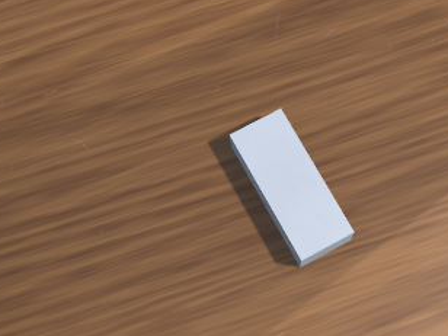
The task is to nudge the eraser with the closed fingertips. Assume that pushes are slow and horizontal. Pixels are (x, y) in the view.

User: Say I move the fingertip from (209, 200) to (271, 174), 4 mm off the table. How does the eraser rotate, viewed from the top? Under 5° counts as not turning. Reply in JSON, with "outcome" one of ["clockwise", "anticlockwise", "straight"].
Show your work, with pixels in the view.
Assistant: In the view, it goes mostly right.
The center of mass is at (290, 188).
The push's line passes above the center of mass.
Pushing right, above the center of mass, turns it clockwise.
Answer: {"outcome": "clockwise"}
